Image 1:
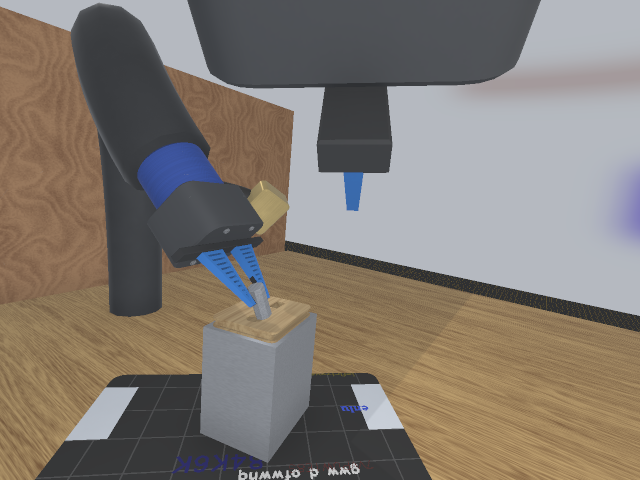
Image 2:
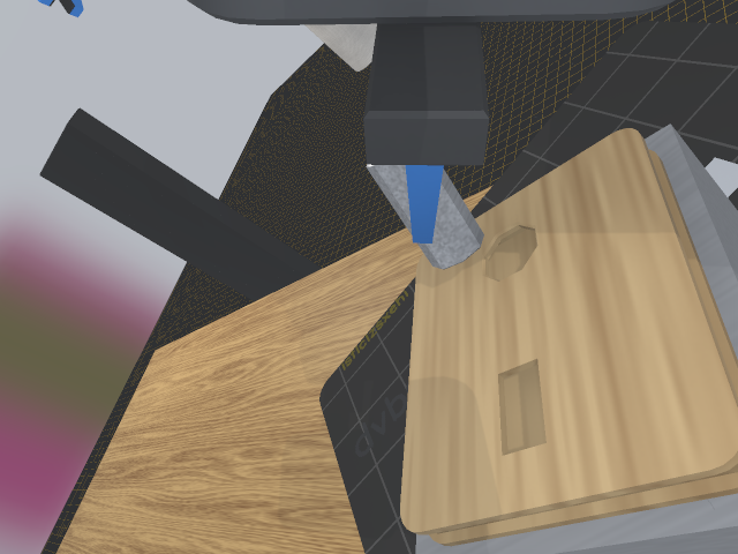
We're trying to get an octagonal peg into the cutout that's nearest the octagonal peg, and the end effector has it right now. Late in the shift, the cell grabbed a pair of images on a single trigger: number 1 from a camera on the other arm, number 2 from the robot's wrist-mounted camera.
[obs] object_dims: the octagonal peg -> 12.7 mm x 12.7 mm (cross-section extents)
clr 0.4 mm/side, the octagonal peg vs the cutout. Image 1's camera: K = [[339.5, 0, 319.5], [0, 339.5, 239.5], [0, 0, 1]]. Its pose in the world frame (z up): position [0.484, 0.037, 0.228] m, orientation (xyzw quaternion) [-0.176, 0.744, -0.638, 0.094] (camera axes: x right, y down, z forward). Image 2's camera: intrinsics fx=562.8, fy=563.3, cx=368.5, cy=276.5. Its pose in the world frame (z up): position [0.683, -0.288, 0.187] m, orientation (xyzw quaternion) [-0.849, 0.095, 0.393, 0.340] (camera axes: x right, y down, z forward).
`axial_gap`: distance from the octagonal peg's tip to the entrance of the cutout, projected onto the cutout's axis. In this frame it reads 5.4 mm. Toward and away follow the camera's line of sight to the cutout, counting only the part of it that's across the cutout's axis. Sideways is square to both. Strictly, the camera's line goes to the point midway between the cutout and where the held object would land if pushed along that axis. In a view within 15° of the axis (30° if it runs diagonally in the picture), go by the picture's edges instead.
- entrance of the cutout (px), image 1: (254, 318)
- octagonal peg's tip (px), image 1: (263, 315)
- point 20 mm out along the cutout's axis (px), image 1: (256, 295)
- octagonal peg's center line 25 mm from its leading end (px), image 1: (256, 290)
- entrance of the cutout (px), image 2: (508, 250)
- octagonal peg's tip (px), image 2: (459, 251)
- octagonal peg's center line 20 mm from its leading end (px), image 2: (412, 179)
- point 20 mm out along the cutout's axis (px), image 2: (448, 199)
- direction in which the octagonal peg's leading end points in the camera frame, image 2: [0.56, 0.77, 0.31]
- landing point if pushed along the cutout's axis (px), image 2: (474, 264)
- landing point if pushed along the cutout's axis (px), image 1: (263, 321)

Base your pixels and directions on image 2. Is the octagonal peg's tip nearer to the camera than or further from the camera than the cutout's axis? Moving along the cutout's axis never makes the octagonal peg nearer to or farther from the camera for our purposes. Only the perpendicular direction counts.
further

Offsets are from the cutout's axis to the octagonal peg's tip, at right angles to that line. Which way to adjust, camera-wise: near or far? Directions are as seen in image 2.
Near.

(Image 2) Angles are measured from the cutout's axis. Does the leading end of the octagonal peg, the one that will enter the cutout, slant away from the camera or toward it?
toward

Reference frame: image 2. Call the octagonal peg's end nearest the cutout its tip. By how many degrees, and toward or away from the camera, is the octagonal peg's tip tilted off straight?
12 degrees, toward the camera.

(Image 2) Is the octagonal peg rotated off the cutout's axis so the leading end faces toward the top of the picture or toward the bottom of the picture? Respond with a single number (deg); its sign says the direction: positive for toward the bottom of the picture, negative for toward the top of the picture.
17

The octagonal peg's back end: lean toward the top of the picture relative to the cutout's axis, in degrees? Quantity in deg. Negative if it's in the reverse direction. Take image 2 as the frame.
17
